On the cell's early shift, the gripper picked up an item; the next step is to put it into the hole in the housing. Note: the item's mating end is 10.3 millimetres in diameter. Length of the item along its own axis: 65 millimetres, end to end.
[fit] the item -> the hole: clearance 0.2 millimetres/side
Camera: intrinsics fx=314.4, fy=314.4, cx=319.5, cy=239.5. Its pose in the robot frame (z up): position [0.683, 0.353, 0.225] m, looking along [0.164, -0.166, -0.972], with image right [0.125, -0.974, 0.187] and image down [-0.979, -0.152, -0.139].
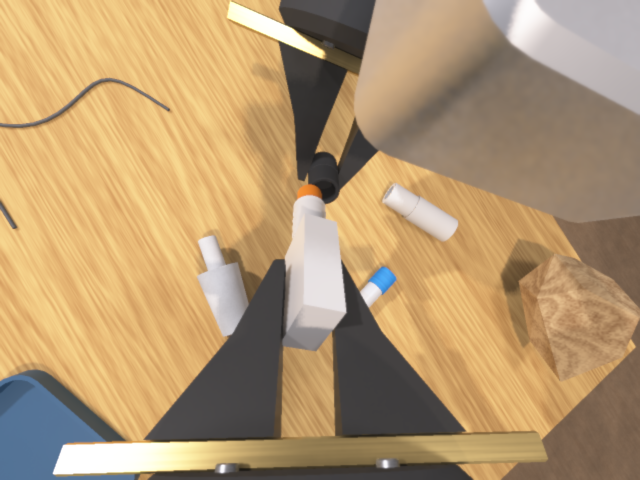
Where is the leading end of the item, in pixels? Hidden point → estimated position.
(309, 194)
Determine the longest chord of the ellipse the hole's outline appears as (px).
24 px
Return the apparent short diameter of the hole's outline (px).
20 px
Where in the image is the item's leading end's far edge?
(309, 203)
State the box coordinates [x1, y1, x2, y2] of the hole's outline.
[311, 181, 335, 201]
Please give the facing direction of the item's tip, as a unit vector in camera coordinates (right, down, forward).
[-0.03, -0.69, 0.72]
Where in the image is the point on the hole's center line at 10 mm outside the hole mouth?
(324, 205)
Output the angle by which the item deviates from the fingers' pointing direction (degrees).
12°
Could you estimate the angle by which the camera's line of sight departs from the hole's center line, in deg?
35°
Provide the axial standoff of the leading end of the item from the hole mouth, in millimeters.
2.8 mm
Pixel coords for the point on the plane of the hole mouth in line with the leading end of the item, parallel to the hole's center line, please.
(309, 190)
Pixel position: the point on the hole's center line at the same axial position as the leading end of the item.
(323, 195)
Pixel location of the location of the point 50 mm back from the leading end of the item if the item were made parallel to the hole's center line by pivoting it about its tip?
(307, 286)
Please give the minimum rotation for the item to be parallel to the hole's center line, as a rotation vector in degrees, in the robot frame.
[-1, 0, -1]
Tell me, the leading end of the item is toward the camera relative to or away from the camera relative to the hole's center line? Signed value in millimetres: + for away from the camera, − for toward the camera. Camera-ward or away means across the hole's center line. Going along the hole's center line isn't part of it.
-1.0
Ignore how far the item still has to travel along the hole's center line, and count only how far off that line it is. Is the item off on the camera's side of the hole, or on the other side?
the camera's side
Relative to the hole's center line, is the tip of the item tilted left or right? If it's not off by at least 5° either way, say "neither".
neither
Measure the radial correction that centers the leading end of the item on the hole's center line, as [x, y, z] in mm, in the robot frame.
[0.3, -6.4, 0.4]
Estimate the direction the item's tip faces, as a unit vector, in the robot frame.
[0.79, 0.01, -0.61]
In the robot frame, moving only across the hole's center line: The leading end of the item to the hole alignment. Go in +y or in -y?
-y
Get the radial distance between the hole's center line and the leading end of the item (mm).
6.4 mm
